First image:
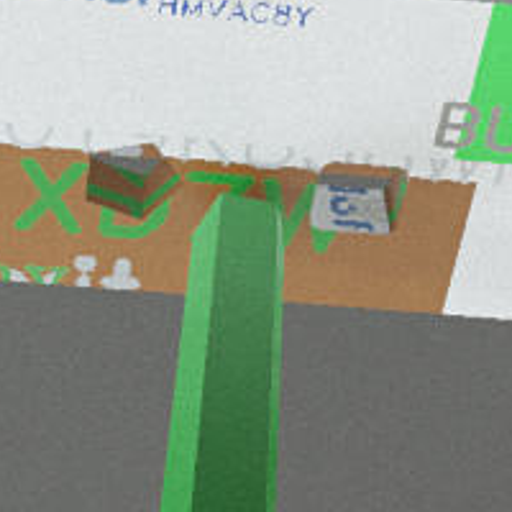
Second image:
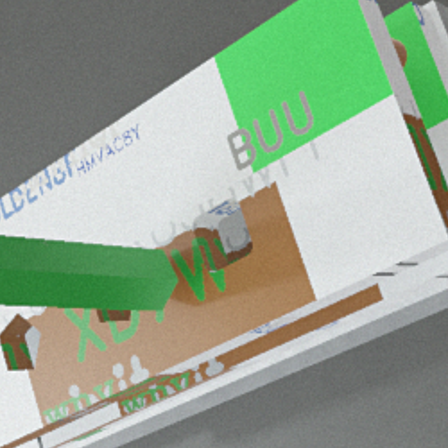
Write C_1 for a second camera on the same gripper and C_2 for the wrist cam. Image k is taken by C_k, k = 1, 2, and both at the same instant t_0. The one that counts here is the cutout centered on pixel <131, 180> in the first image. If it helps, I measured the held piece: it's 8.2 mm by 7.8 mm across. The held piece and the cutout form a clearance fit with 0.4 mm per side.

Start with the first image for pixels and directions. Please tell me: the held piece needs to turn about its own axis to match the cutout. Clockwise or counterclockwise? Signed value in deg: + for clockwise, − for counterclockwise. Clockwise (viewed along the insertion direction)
-22
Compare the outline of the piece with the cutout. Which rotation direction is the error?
Clockwise
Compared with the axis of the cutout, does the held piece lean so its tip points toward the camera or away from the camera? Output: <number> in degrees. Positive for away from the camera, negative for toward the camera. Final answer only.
5
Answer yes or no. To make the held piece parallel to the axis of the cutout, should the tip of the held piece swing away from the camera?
No
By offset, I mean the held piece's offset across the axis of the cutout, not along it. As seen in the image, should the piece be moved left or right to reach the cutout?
Left
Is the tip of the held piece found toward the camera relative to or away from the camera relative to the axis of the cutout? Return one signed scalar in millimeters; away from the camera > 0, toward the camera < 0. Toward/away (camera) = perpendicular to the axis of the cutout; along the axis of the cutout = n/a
3.4
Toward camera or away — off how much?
3.4 mm away from the camera.
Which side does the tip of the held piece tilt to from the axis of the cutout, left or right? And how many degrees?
Right, 5°
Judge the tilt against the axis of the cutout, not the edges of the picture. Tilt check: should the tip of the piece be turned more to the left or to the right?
left
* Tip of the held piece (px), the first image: (242, 230)
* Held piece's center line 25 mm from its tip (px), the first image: (225, 456)
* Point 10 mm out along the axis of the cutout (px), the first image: (128, 265)
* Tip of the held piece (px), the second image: (155, 280)
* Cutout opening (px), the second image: (113, 294)
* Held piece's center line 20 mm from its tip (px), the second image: (36, 273)
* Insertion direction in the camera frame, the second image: [0.60, -0.01, 0.80]
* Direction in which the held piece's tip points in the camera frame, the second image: [0.70, 0.03, 0.72]
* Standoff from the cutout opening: 2.8 mm
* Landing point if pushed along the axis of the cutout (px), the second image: (168, 280)
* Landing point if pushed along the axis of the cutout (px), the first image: (240, 207)
